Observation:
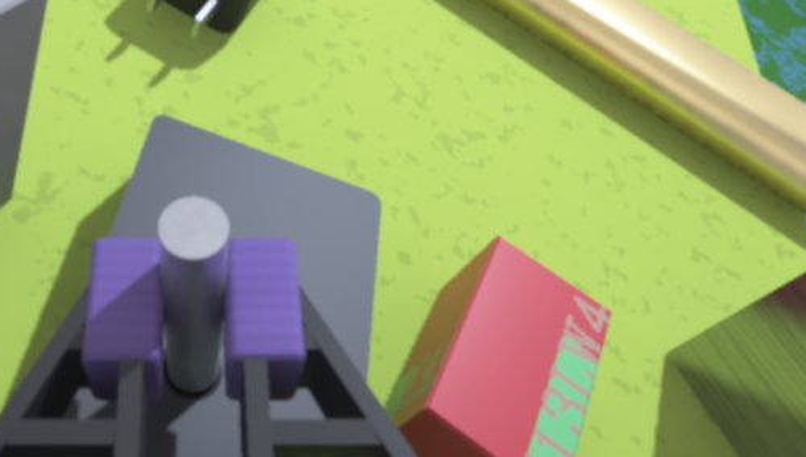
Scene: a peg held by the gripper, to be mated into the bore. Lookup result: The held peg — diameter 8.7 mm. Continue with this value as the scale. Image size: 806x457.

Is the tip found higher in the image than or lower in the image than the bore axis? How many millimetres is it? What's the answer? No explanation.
Higher, 0.1 mm
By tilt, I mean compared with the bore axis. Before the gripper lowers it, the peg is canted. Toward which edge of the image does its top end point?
Left
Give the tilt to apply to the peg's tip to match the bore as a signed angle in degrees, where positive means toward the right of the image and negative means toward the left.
-15.3°
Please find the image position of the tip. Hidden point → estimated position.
[193, 364]
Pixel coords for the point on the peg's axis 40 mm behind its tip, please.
[193, 243]
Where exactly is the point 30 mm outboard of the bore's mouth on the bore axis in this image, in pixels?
[247, 284]
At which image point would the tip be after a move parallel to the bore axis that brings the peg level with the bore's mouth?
[191, 368]
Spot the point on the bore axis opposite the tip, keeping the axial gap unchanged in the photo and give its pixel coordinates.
[192, 365]
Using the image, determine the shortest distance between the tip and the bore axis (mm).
0.2 mm
